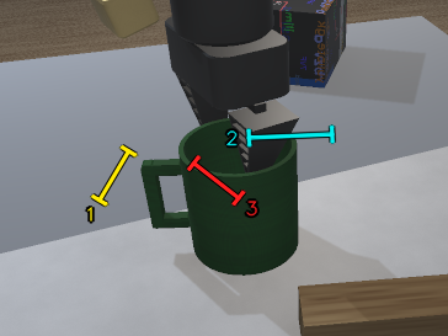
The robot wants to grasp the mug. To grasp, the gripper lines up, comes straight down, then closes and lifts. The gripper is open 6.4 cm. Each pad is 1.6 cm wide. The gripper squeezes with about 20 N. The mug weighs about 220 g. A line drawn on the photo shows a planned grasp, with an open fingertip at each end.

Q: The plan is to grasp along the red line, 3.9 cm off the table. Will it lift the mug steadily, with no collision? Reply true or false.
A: true
